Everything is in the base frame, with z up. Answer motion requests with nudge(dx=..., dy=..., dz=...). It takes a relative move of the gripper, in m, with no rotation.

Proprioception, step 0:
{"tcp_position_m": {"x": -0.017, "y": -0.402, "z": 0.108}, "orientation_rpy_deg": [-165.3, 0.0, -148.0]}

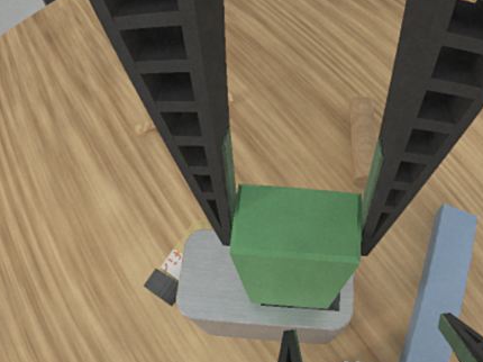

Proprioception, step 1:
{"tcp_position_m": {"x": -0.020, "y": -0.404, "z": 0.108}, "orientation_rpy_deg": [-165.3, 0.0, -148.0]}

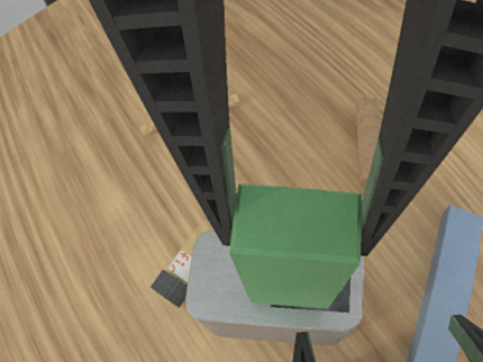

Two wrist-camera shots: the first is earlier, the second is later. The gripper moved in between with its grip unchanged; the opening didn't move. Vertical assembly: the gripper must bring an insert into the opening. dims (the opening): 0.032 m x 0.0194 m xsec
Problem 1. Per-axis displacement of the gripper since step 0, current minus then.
{"x": -0.003, "y": -0.002, "z": 0.000}
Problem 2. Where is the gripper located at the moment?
{"x": -0.020, "y": -0.404, "z": 0.108}
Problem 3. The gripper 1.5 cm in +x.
nudge(dx=0.015, dy=0.000, dz=0.000)
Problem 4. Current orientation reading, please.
[-165.3, 0.0, -148.0]
